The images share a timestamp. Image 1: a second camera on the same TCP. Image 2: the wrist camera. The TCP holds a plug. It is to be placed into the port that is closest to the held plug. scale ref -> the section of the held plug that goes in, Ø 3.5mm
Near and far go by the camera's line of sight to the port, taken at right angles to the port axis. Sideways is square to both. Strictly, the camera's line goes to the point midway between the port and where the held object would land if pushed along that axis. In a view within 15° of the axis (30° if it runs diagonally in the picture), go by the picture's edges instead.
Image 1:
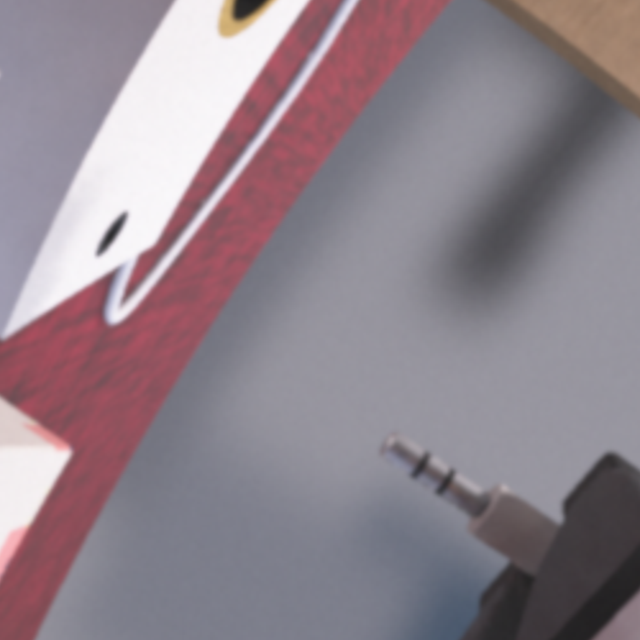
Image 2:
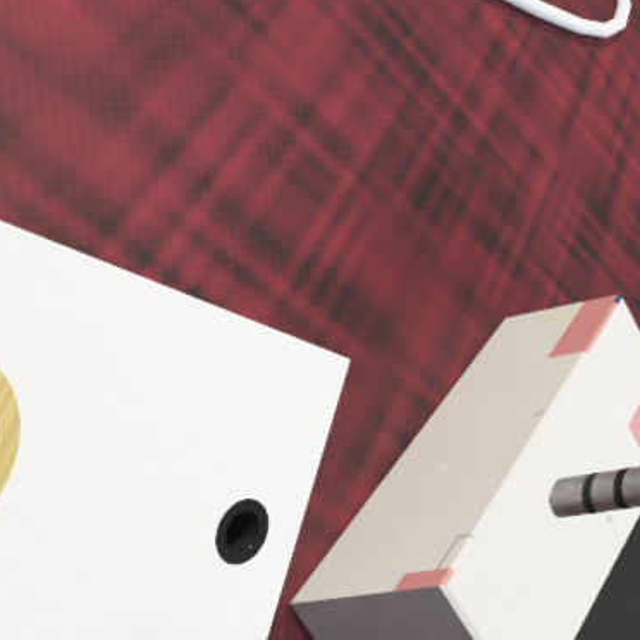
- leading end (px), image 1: (385, 441)
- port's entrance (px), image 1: (111, 234)
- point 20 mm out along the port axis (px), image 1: (253, 329)
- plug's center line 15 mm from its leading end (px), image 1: (490, 512)
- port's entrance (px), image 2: (242, 531)
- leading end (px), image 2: (556, 498)
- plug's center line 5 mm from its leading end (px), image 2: (600, 492)
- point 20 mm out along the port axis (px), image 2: (387, 509)
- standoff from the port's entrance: 39.7 mm
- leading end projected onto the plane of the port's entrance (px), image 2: (255, 542)
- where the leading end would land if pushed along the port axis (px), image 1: (101, 249)
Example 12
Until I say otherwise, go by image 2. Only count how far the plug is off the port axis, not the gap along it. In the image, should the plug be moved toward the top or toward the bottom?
Top
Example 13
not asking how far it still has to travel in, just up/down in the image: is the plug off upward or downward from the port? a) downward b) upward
a
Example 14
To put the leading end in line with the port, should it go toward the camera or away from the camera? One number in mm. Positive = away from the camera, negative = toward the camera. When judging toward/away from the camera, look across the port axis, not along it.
-1.7
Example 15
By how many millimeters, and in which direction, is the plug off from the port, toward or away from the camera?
1.7 mm away from the camera
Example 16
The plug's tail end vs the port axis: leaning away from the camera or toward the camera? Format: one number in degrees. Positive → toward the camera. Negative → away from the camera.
0
